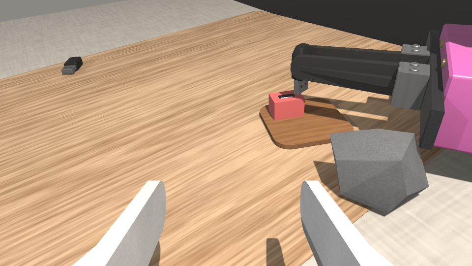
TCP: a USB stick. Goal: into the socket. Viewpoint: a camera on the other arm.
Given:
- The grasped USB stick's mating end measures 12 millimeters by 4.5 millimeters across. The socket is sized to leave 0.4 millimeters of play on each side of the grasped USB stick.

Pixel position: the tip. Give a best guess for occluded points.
(300, 91)
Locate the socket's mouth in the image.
(286, 96)
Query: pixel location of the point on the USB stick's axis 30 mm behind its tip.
(302, 53)
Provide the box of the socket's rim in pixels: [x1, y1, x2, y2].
[277, 93, 295, 98]
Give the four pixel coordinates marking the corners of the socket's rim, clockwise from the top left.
(277, 95), (293, 93), (295, 96), (279, 98)
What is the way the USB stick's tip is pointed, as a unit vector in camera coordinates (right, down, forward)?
[0.08, 0.82, 0.56]
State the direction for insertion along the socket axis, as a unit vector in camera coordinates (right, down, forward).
[0.06, 0.83, 0.56]
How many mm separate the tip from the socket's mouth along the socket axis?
4 mm
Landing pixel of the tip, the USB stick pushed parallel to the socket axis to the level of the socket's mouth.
(300, 96)
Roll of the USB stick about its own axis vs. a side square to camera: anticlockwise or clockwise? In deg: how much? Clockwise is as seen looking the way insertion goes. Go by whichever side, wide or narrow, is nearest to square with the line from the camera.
Can't tell exactly from this view: probably between 52 degrees clockwise and 22 degrees clockwise. A closer look or another angle would help.
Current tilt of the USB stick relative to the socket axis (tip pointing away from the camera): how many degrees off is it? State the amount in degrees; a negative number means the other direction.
1
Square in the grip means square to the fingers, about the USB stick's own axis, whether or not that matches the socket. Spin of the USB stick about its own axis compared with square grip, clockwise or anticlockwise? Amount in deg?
Hard to tell from this view: somewhere between 33 degrees clockwise and 3 degrees clockwise. A closer look or another angle would help.
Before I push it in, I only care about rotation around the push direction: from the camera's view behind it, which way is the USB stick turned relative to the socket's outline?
Counterclockwise
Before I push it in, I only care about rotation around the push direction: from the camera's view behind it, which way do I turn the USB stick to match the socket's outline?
Clockwise
